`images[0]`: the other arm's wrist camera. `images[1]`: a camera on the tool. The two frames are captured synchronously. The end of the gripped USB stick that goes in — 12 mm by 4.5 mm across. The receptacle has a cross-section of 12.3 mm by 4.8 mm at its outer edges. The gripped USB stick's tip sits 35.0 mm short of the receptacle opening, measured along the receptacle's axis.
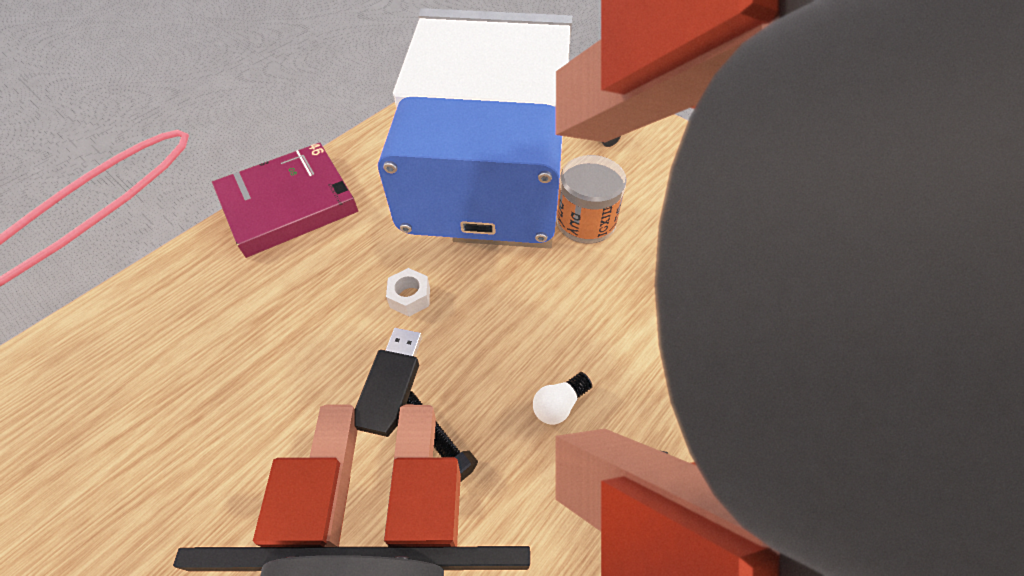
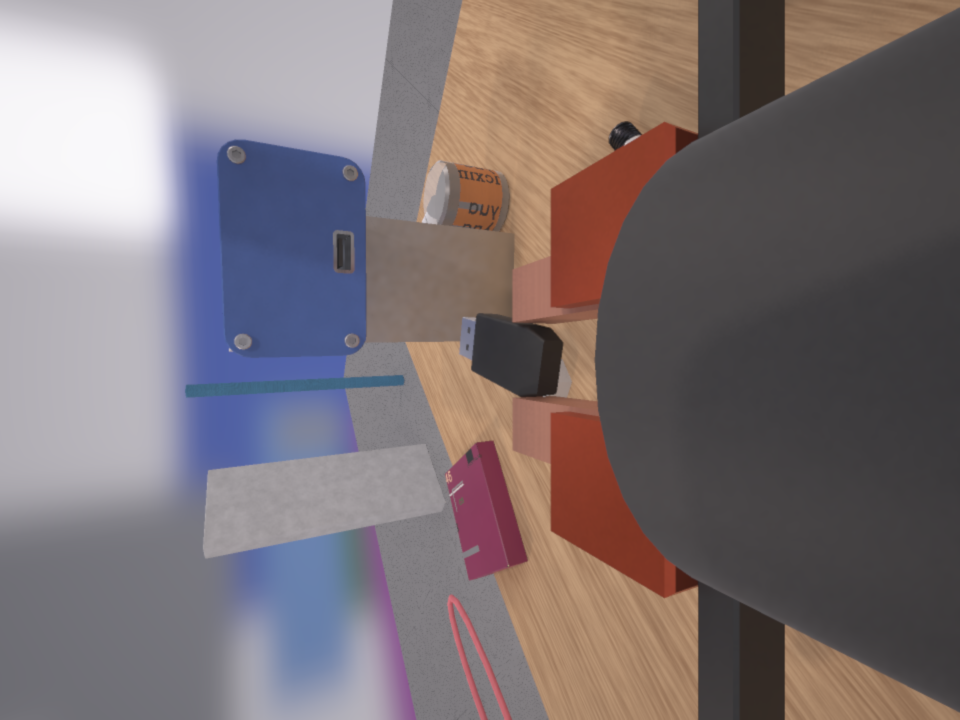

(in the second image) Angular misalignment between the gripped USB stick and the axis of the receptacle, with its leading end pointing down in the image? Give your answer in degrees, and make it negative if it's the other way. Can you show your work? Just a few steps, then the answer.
Leading end at (466, 335)
30 mm back along its center line: (516, 355)
If it were straight, that would be at (516, 341)
The difference has a component of 13.5 px down in the image
At about 3.82 px/mm, that's 13.5 / 3.82 = 3.5 mm
Its back end leans asin(3.5 / 30) = 7° that way, so its leading end points up in the image
Final answer: -7
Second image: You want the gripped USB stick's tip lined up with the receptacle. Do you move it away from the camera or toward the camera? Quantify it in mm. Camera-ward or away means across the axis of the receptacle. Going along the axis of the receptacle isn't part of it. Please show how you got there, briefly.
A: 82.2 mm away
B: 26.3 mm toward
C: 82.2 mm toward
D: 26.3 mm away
The second image: leading end at (466, 335), receptacle at (343, 252)
The first image: leading end at (408, 332), receptacle at (478, 228)
Let g be the gap along the axis, d the offset away from the second image's camera, and s the offset downward in the second image
s ≈ 32.9 mm
In the second image it looks 15.2 mm out along the axis: 0.21 g + 0.86 d - 0.45 s = 15.2
In the first image it looks 49.9 mm out along the axis: 0.76 g + 0.61 d + 0.22 s = 49.9
Solving: g = 35.0 mm, d = 26.3 mm
Final answer: B
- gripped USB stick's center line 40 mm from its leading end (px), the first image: (376, 419)
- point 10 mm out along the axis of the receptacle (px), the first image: (474, 246)
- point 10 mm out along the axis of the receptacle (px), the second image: (349, 248)
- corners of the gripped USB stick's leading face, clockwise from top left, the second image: (462, 316), (474, 317), (471, 354), (458, 354)
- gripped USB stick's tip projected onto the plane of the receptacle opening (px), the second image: (428, 331)
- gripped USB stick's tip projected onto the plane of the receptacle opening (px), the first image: (423, 268)
